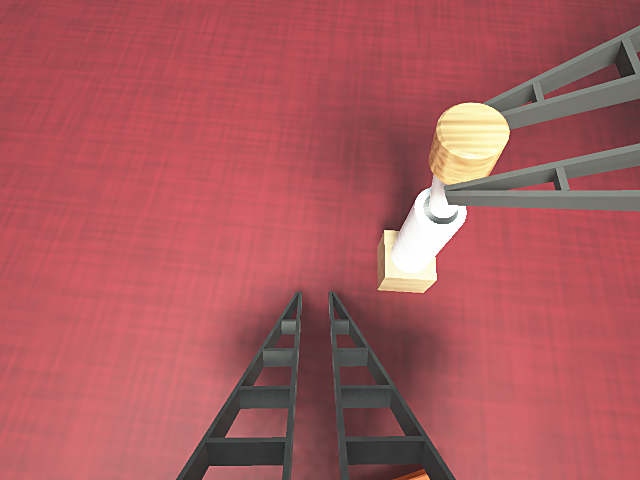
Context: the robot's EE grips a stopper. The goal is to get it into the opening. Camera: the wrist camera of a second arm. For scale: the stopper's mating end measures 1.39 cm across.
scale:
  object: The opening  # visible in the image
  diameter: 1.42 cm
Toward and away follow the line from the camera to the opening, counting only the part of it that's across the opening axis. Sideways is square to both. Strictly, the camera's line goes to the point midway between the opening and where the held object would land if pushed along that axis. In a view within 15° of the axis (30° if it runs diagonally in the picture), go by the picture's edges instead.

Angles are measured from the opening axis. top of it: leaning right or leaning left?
left
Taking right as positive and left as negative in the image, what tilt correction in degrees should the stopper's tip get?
-6°
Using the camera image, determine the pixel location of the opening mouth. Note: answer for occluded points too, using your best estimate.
(440, 208)
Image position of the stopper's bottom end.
(442, 205)
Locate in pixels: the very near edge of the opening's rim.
(432, 221)
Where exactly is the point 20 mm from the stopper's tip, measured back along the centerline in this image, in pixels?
(453, 178)
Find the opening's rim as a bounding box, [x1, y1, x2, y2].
[423, 193, 458, 224]
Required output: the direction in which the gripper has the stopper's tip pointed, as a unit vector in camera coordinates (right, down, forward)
[0.12, 0.38, 0.92]
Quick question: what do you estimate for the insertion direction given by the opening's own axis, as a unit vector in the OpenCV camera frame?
[-0.01, 0.38, 0.93]
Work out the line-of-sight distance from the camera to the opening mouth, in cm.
15.7 cm
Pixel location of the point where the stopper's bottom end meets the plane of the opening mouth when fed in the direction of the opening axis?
(440, 208)
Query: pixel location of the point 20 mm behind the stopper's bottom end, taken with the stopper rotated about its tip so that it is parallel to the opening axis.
(460, 178)
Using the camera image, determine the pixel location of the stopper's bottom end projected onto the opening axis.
(442, 205)
